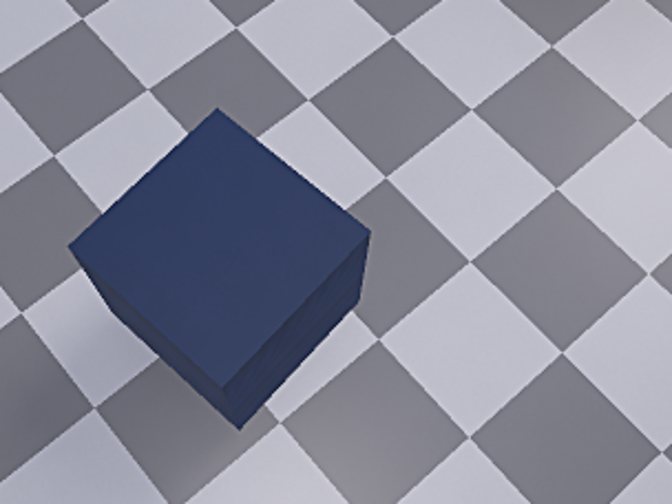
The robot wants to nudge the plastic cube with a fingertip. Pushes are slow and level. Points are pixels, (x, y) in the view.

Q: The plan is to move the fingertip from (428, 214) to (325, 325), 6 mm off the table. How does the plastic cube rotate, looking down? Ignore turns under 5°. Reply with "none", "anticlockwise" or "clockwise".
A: clockwise
